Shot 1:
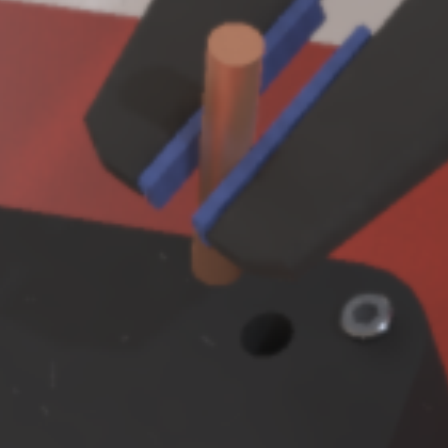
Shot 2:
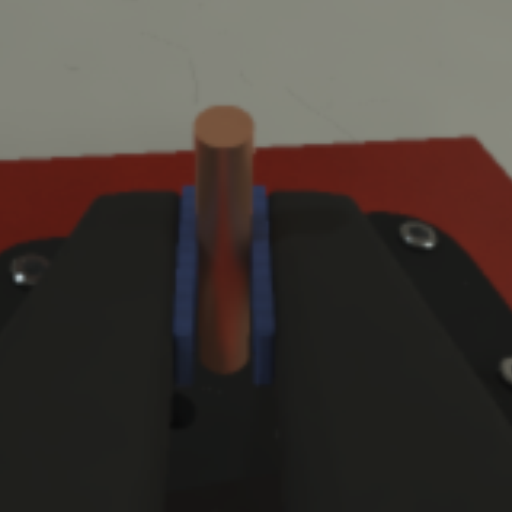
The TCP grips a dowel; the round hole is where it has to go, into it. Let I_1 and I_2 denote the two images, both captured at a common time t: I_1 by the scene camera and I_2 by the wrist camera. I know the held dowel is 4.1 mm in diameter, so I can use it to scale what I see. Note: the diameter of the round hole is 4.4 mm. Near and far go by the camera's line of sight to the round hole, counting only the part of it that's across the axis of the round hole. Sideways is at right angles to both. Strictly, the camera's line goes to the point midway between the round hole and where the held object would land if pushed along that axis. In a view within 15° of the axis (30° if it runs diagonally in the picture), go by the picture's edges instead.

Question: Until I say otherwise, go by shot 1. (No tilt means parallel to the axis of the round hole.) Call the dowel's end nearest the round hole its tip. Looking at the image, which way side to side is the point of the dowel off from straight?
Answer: Left
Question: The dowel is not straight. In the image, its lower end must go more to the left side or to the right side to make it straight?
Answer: right
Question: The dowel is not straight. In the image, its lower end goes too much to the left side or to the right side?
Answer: left
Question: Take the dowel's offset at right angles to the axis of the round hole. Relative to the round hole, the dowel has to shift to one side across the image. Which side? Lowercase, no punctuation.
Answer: right
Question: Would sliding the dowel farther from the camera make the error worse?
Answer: Yes
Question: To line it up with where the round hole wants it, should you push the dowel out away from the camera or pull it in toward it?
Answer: Pull in
